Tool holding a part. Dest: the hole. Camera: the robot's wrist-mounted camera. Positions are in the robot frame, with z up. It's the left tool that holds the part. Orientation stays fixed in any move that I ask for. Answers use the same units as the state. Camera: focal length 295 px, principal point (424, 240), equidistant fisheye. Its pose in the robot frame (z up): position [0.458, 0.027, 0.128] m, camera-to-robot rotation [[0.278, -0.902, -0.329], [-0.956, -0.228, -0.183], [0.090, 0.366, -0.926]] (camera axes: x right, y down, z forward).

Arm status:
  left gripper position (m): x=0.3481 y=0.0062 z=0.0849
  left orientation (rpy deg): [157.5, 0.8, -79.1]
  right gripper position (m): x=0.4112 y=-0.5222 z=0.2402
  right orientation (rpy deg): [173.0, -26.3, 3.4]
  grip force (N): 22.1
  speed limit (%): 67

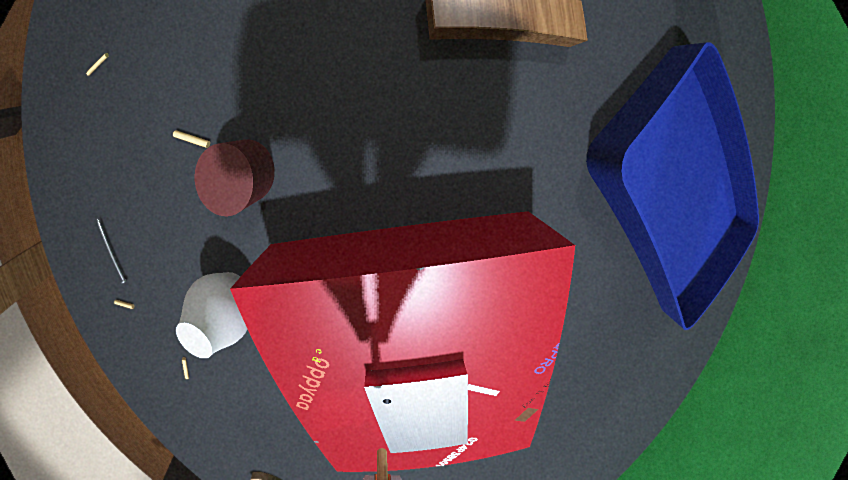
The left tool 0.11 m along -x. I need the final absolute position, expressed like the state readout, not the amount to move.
x=0.2381 y=0.0062 z=0.0849
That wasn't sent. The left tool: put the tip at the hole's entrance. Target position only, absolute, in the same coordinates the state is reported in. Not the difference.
x=0.3502 y=0.0043 z=0.0578
